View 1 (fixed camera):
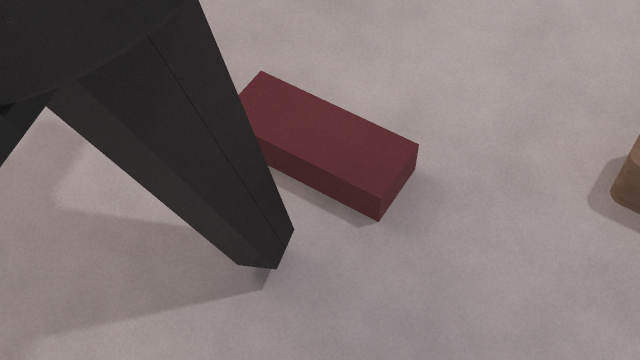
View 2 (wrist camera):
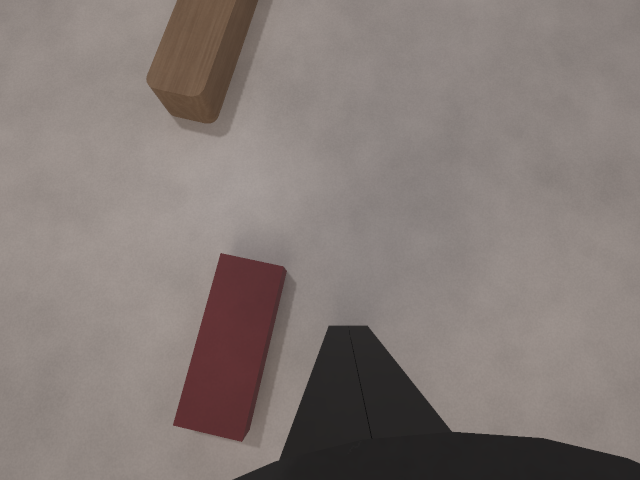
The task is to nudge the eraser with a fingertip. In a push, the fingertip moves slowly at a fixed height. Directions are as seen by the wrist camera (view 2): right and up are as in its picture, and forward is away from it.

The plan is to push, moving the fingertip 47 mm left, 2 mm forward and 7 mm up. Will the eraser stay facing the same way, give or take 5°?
No
